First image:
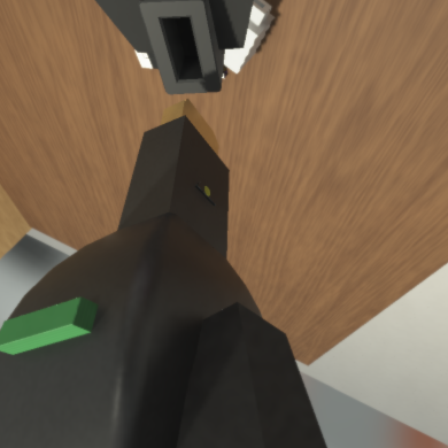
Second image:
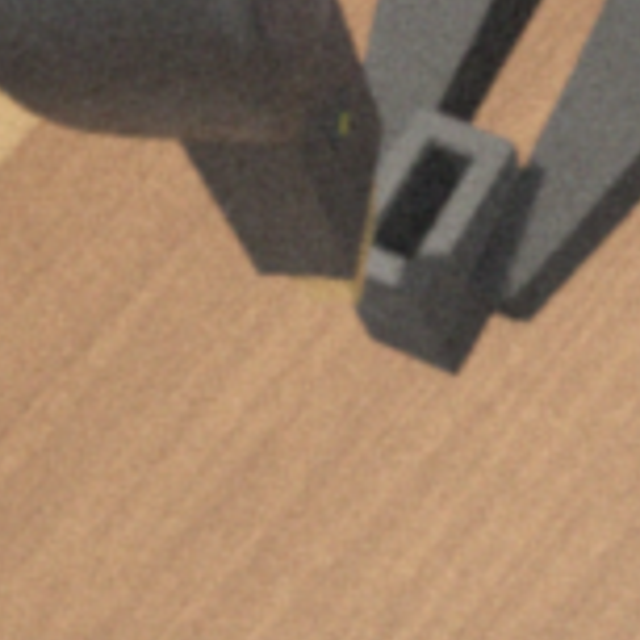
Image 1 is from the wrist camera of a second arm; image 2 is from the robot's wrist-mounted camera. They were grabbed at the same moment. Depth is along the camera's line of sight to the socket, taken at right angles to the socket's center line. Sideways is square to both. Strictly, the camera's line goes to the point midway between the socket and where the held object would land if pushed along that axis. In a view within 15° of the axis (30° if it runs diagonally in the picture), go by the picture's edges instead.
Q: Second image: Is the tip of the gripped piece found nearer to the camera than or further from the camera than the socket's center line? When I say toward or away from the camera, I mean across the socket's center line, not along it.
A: Nearer
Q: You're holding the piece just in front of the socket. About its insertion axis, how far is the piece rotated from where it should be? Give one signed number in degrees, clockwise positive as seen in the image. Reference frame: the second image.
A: -21°
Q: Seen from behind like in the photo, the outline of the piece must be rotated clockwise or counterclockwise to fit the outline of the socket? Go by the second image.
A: clockwise
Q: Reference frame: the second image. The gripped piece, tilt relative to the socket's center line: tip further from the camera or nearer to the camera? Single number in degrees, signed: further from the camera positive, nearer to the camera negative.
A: 1
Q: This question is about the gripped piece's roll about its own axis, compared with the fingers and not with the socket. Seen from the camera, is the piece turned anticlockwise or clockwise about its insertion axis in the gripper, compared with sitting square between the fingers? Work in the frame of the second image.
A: Clockwise
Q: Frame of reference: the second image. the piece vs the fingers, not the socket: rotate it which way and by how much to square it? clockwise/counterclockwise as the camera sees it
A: counterclockwise, 13°
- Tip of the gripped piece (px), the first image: [194, 118]
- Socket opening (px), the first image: [183, 51]
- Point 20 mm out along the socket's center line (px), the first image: [172, 96]
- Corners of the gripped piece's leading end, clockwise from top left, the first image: [173, 104], [188, 98], [213, 131], [199, 136]
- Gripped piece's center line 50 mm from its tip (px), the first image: [171, 285]
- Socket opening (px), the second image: [420, 198]
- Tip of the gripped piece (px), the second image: [350, 258]
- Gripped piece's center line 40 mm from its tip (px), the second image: [256, 57]
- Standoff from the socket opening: 0.88 cm
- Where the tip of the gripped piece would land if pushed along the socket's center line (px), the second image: [366, 291]
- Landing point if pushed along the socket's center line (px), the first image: [197, 99]
